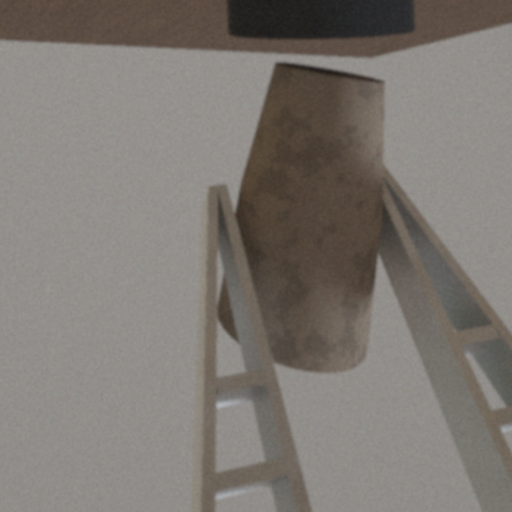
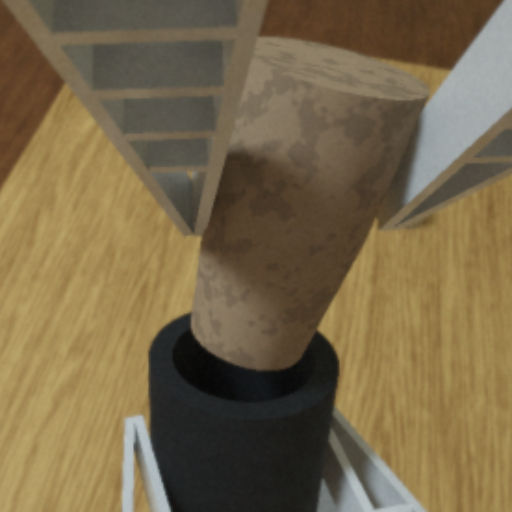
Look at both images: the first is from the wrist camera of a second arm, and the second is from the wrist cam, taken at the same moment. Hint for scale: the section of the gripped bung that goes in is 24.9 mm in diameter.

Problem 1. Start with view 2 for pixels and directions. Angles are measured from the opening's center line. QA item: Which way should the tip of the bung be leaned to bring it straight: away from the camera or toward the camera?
The tip should be leaned 2.3° away from the camera.
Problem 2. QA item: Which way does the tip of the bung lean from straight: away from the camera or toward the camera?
The tip leans 2.3° toward the camera.
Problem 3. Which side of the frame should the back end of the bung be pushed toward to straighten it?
Left
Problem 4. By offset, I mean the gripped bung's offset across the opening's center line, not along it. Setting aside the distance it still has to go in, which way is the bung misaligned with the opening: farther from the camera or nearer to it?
Nearer
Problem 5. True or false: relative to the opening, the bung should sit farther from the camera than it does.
True
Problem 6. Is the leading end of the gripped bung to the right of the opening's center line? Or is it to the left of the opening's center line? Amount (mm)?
0.4 mm right
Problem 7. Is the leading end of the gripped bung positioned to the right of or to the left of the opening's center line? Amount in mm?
0.4 mm right
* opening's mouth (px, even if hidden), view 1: (318, 31)
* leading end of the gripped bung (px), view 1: (328, 71)
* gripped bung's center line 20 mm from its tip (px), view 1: (311, 182)
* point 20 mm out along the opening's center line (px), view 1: (322, 138)
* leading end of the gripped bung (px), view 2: (246, 334)
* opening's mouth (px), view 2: (242, 356)
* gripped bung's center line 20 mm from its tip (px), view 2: (280, 229)
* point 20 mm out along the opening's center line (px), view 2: (250, 257)
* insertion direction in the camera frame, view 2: [0.02, 0.84, 0.53]
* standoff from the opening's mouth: 7.1 mm
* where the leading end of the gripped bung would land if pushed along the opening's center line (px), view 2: (244, 368)
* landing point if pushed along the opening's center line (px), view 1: (327, 32)
